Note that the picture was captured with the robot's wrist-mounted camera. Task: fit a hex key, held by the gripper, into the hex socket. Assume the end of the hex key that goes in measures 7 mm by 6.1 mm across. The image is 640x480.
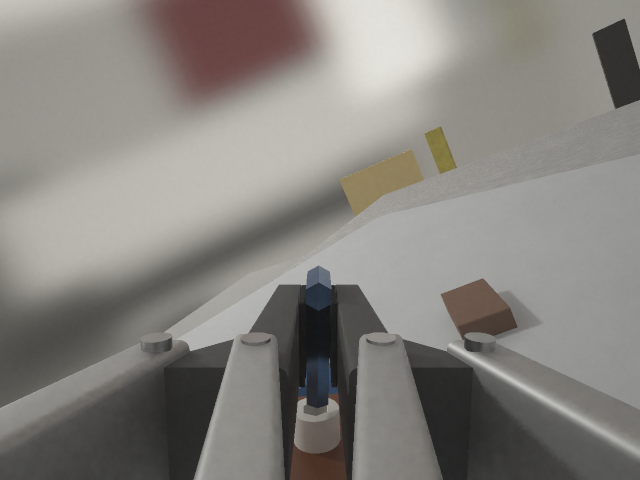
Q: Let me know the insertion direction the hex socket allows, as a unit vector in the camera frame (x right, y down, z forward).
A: [0.05, 0.99, 0.16]
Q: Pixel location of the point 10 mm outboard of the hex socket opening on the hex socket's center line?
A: (313, 375)
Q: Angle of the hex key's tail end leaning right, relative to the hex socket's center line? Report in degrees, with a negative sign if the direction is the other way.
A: 3.3
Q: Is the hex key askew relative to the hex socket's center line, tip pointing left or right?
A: Left
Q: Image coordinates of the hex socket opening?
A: (315, 408)
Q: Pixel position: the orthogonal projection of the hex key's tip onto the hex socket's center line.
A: (314, 399)
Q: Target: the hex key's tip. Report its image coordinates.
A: (317, 402)
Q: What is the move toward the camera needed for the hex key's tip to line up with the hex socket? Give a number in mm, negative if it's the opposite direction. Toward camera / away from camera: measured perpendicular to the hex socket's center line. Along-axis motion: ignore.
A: -1.8
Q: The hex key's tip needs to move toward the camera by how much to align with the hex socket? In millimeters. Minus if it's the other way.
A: -1.8
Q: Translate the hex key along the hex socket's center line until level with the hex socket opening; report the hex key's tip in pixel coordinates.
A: (318, 411)
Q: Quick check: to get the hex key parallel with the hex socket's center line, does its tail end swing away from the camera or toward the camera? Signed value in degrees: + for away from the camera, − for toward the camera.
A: 3.0
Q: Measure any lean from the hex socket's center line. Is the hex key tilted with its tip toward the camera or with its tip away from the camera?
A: It's tilted 3.0° with its tip away from the camera.
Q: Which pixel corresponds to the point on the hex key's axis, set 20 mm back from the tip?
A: (318, 335)
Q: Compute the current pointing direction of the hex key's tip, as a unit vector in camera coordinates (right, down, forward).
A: [-0.01, 0.98, 0.21]
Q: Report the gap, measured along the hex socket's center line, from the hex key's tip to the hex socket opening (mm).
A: 2.9
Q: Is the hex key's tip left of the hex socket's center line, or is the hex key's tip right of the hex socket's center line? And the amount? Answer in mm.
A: 0.7 mm right
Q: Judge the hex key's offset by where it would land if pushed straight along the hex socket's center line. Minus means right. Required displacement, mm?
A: 0.7 mm
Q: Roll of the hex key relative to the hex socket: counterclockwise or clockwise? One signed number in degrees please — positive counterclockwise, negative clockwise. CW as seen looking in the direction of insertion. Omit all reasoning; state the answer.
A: -3.3
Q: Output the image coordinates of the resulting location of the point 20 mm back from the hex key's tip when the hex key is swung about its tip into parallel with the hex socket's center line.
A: (313, 334)
